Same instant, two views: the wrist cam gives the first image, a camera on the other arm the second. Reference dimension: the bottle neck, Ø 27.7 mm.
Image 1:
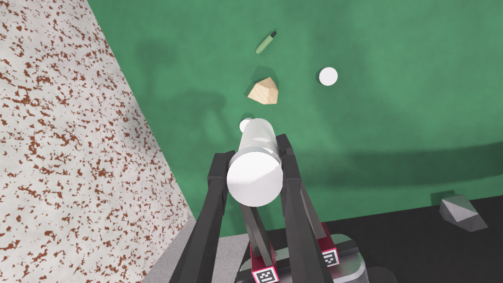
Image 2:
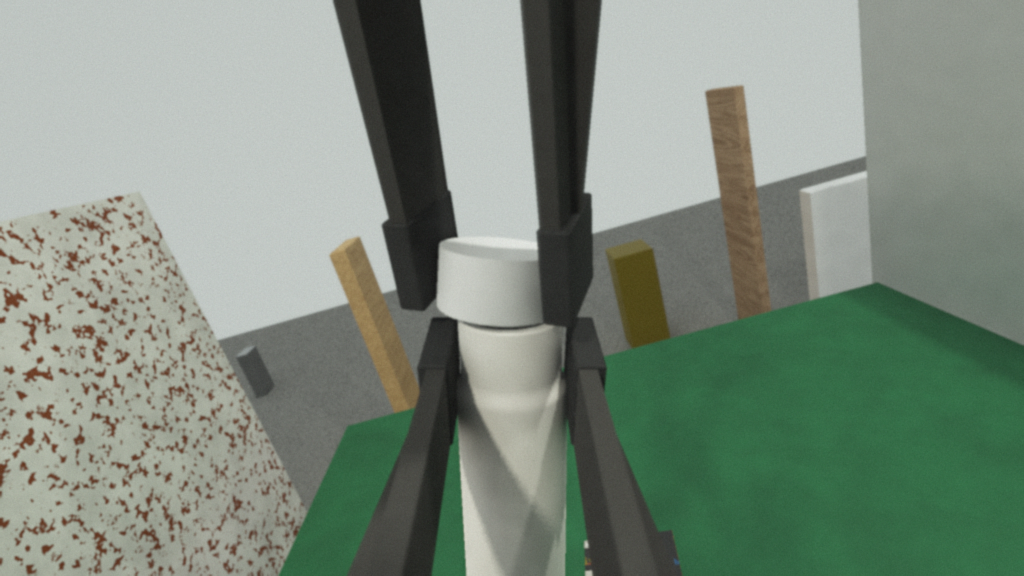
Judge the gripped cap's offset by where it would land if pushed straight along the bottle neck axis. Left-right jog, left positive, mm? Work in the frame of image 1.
-3.9 mm

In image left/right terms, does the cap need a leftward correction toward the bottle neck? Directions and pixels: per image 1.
No

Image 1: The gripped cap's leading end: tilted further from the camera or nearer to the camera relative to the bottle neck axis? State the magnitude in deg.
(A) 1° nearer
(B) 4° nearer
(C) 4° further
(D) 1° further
C

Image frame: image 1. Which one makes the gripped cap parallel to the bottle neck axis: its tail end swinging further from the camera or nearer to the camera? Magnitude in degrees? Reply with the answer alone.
4° further

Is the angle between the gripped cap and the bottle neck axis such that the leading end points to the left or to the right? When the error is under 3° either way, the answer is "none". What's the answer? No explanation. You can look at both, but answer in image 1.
left

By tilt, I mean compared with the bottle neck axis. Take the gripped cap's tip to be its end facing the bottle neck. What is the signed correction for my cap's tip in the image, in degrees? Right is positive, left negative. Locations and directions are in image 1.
5°

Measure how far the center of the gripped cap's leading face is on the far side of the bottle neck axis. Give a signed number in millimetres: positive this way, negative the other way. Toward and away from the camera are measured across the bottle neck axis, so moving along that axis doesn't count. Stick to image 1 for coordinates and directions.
+0.6
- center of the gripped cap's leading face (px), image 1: [253, 171]
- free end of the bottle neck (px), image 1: [259, 169]
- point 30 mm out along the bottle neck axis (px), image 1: [260, 190]
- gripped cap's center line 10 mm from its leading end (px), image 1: [254, 176]
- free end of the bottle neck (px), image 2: [510, 314]
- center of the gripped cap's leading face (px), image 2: [495, 307]
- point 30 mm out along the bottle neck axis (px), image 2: [507, 200]
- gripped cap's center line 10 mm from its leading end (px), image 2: [498, 270]
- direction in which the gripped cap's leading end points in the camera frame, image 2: [-0.08, 0.96, 0.26]
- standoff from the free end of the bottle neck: 1.8 mm
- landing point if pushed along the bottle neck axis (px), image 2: [495, 313]
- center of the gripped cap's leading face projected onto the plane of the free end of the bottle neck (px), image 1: [253, 170]

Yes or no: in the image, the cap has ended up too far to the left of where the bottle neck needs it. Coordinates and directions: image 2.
Yes

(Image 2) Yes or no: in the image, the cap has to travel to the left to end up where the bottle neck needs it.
No
